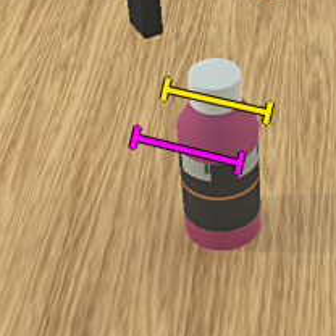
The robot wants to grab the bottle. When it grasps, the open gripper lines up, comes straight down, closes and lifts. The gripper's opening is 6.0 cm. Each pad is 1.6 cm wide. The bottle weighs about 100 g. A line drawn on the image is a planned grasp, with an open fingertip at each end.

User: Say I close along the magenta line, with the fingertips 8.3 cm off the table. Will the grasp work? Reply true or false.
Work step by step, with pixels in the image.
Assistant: Open fingertips: (134, 137) and (239, 163)
Way in: clear.
Between the pads: nothing. They close 0.6 cm to the side of it.
Answer: false
